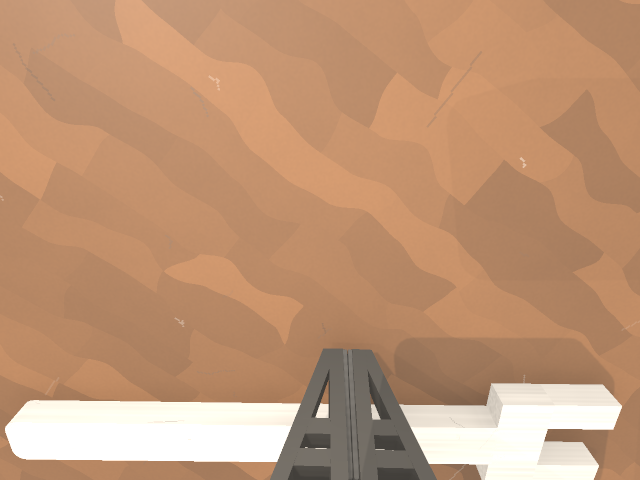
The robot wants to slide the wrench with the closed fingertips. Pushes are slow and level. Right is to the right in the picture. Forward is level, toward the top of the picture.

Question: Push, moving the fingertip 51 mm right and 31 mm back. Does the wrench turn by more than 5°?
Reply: Yes.

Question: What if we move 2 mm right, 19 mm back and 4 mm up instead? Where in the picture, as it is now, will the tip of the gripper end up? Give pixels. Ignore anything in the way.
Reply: (351, 421)
